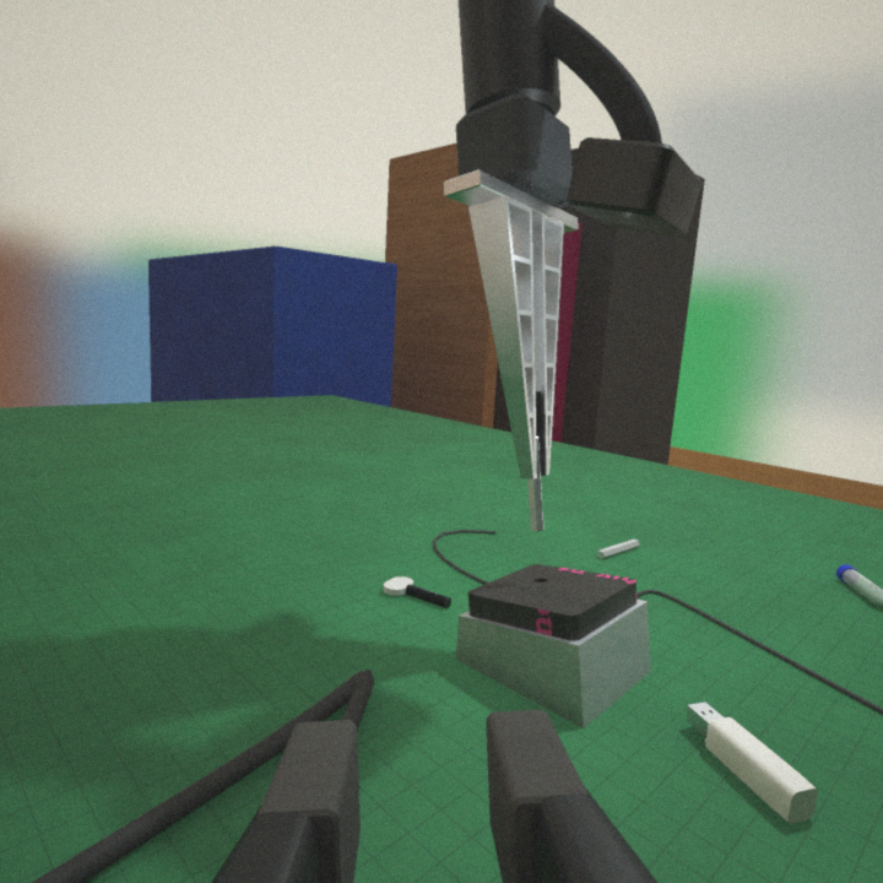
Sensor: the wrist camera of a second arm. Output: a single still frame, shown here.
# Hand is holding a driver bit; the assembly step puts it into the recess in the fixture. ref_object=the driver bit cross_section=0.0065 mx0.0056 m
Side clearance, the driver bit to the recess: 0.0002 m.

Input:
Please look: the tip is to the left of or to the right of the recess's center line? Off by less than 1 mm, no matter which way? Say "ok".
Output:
ok

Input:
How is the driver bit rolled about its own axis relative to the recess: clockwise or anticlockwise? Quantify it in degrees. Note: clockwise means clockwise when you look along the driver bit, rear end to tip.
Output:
Can't tell exactly from this view: probably between 9° clockwise and 30° anticlockwise. A closer look or another angle would help.

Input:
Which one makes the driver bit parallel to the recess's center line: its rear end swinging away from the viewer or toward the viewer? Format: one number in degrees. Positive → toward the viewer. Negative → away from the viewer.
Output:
0

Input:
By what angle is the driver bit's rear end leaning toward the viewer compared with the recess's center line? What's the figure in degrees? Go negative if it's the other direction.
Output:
0
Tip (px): (537, 530)
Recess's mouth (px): (540, 580)
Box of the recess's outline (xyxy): [533, 578, 547, 582]
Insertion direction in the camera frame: [0.07, 1.00, 0.05]
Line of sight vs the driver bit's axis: 78°
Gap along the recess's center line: 23 mm
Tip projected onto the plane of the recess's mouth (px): (540, 580)
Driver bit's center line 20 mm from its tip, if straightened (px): (534, 485)
